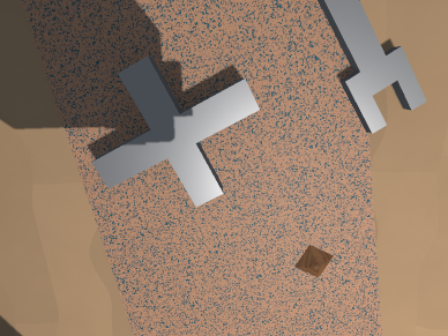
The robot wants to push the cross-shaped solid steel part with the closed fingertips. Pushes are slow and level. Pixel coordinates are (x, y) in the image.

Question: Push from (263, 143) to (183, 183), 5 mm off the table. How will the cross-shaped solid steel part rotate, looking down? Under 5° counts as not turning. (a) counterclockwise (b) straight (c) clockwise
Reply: c
